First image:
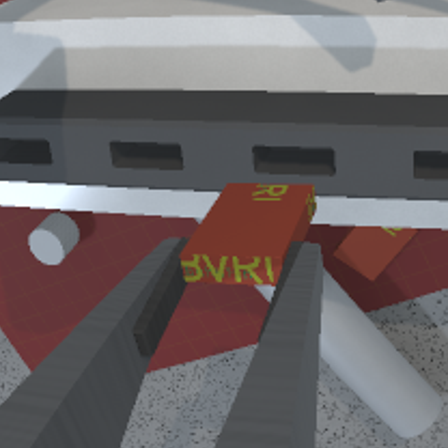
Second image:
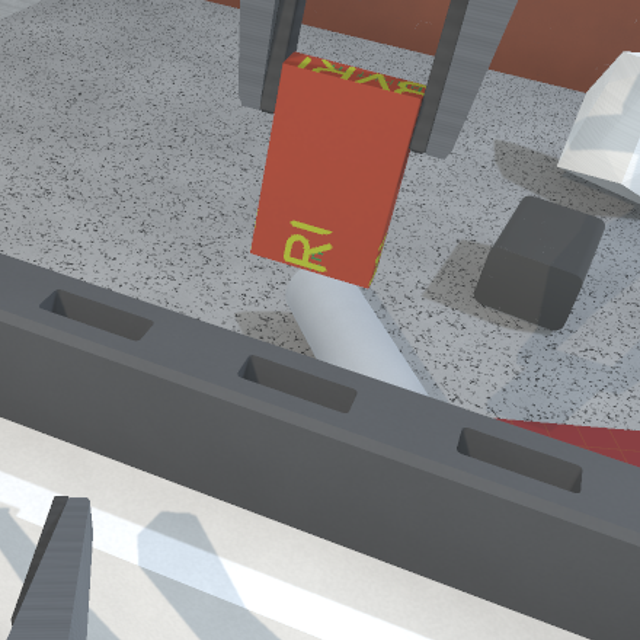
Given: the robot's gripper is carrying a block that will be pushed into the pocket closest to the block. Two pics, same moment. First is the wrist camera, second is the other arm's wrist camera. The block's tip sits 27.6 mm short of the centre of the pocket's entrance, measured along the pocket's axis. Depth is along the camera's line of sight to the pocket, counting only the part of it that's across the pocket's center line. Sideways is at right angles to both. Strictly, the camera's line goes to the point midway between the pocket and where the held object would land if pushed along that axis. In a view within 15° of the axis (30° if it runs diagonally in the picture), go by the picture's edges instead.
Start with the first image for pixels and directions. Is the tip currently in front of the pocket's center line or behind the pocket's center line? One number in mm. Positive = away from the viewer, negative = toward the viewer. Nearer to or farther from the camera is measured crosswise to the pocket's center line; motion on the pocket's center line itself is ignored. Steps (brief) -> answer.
The first image: tip at (271, 196), pocket at (293, 160)
The second image: tip at (313, 262), pocket at (297, 383)
Let g be the gap along the axis, d the offset away from the first image's camera, and s the offset to the right in the first image
s ≈ -0.6 mm
In the first image it looks 9.3 mm out along the axis: 0.46 g + 0.89 d = 9.3
In the second image it looks 19.9 mm out along the axis: 0.79 g + 0.47 d + 0.39 s = 19.9
Solving: g = 27.8 mm, d = -3.9 mm
Answer: -3.9
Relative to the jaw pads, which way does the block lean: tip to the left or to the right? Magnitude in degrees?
0°
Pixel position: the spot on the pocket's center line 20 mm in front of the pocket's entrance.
(274, 195)
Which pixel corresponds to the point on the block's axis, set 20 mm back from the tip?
(247, 241)
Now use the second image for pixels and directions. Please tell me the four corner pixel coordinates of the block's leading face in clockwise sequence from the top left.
(261, 237), (376, 271), (368, 289), (249, 253)
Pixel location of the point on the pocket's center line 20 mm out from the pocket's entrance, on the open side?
(318, 293)
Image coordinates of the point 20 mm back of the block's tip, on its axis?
(339, 147)
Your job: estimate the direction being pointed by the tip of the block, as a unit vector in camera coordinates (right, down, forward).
[-0.14, 0.77, 0.63]
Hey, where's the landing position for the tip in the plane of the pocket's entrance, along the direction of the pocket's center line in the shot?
(284, 391)
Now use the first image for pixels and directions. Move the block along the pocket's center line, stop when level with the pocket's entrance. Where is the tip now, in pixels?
(298, 147)
